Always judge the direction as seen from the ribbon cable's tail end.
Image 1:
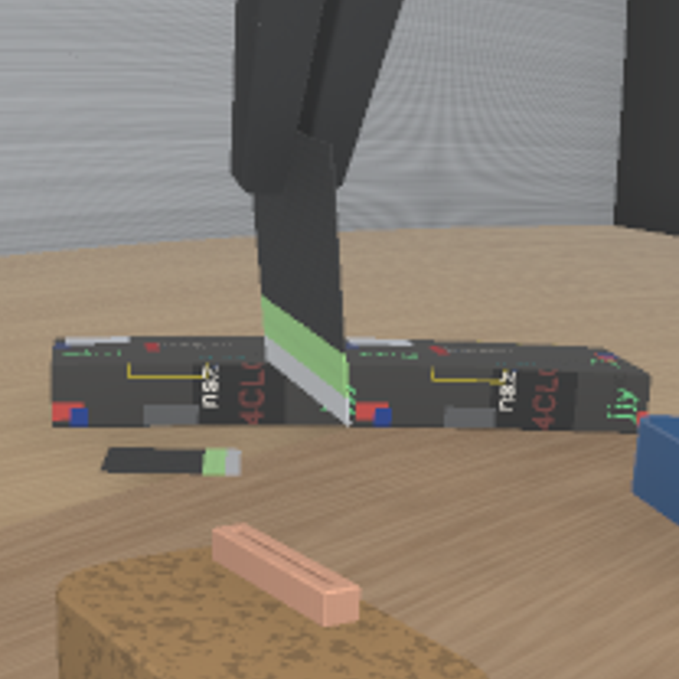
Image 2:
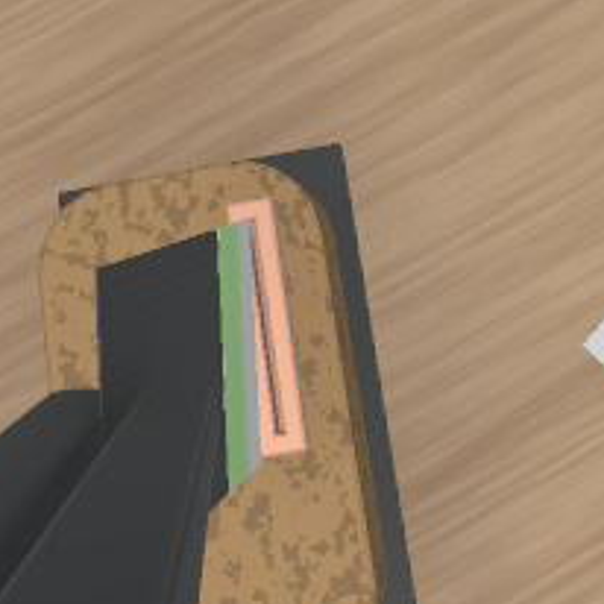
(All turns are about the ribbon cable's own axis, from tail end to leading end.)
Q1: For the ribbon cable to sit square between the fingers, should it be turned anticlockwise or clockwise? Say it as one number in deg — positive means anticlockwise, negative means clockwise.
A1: -1

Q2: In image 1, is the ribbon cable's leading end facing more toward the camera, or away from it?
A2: Away
